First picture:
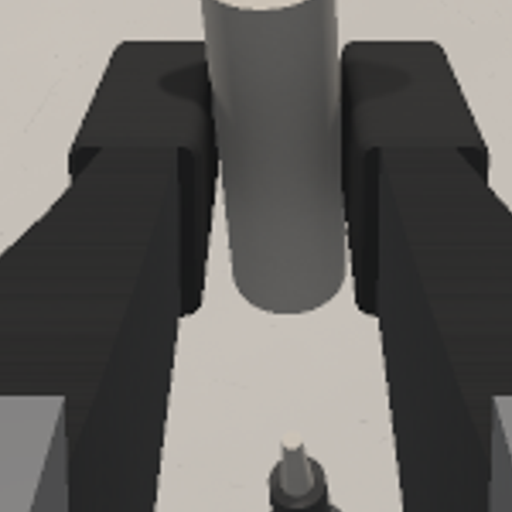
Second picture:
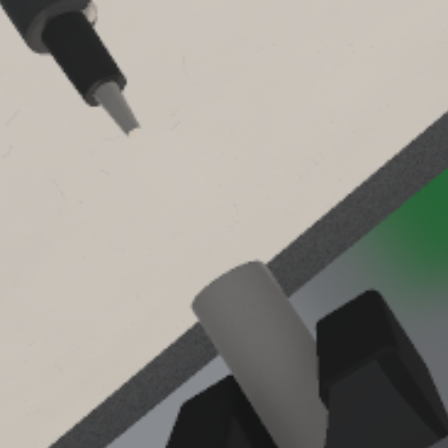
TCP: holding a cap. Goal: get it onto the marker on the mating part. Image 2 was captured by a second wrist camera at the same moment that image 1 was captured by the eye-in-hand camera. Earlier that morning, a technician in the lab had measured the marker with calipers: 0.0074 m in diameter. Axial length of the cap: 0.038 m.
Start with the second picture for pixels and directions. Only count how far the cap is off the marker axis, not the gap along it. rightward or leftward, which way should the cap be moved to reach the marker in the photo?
rightward

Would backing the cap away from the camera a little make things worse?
Yes
